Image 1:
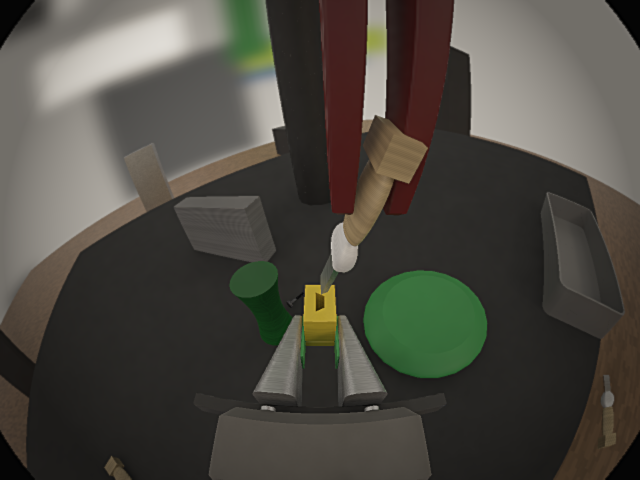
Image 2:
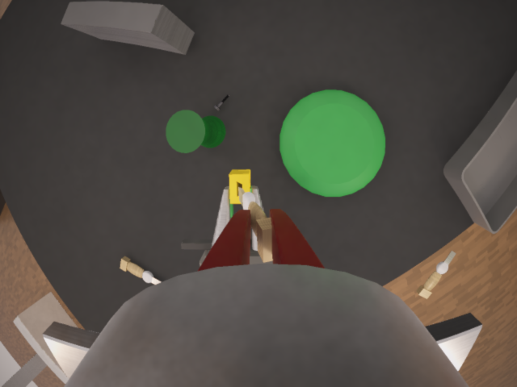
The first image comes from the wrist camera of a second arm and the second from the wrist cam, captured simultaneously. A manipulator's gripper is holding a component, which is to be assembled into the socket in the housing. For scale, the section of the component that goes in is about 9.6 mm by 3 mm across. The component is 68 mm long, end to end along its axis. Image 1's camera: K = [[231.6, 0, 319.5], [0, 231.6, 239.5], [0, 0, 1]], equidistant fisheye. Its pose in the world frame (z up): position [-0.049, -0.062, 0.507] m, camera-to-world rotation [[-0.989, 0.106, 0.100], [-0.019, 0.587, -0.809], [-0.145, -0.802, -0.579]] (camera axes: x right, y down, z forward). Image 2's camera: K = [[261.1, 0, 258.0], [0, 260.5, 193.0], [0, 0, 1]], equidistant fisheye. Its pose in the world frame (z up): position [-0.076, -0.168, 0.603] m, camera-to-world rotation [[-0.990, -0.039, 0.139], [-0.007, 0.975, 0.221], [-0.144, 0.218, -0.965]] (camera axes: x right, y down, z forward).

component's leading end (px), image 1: (323, 285)
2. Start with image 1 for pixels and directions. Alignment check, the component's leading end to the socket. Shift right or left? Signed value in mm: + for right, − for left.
-1.6
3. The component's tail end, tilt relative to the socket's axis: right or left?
right
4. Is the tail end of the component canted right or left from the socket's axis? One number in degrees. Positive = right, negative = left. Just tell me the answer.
16
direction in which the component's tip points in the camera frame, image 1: [-0.27, 0.69, 0.67]
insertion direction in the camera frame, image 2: [0.00, -0.23, 0.97]
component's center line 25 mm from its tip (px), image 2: (249, 207)
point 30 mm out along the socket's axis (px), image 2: (236, 199)
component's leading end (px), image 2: (240, 193)
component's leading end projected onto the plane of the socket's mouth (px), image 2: (241, 189)
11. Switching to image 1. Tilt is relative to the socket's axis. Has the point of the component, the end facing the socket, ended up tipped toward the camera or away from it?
Away from it
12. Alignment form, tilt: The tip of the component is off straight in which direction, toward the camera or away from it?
The tip is off straight by 8° away from the camera.
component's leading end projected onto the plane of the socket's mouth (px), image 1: (323, 302)
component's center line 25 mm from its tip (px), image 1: (343, 246)
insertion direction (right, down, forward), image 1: [0.00, 0.81, 0.59]
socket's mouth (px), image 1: (319, 301)
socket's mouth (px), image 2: (239, 189)
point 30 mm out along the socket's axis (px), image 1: (319, 251)
